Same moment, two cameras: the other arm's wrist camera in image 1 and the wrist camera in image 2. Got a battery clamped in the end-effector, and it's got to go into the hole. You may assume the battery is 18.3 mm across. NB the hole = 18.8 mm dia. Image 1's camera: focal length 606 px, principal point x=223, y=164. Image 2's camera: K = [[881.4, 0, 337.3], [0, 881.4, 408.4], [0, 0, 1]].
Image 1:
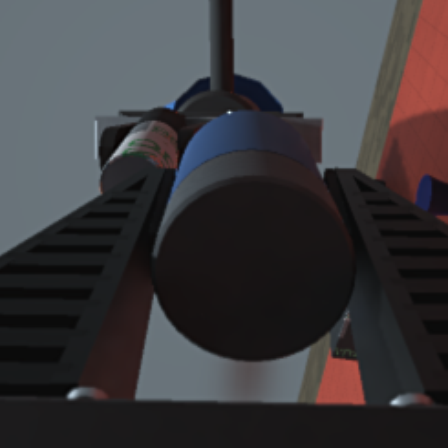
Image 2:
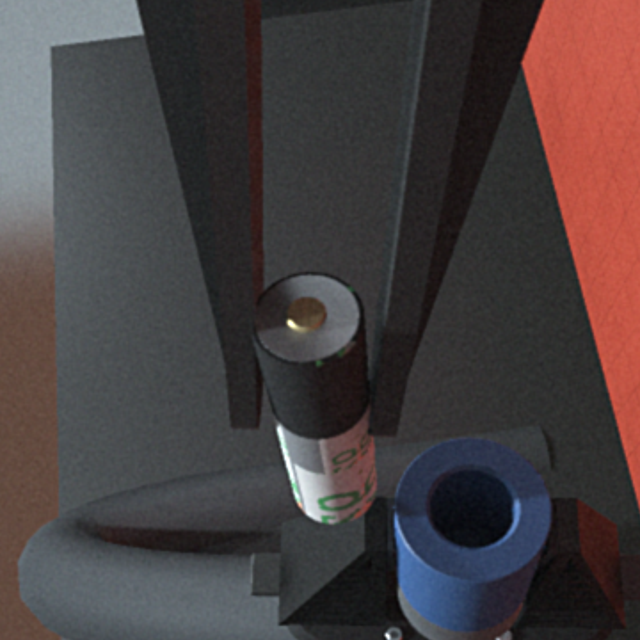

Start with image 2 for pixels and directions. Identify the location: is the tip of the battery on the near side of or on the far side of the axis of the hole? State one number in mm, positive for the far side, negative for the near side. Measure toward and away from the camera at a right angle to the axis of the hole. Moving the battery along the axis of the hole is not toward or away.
4

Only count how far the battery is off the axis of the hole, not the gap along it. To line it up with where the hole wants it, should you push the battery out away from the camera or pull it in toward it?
Pull in

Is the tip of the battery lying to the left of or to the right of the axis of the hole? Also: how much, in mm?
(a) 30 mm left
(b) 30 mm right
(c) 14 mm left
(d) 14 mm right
a
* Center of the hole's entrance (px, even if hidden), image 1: x=247, y=176
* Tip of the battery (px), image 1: x=133, y=185
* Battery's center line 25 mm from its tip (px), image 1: x=146, y=160
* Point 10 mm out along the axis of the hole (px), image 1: x=246, y=165
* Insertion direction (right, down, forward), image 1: [-0.02, 0.28, -0.96]
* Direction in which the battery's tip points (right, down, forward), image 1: [-0.02, 0.28, -0.96]
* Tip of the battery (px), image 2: x=335, y=486
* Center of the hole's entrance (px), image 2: x=472, y=506
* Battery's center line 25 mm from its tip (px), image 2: x=326, y=434
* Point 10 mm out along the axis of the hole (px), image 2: x=475, y=488
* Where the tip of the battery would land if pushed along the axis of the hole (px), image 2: x=336, y=492
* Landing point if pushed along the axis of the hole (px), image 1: x=131, y=189

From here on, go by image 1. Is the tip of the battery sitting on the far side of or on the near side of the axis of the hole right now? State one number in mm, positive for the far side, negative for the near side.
11

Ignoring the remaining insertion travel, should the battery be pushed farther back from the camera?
No.
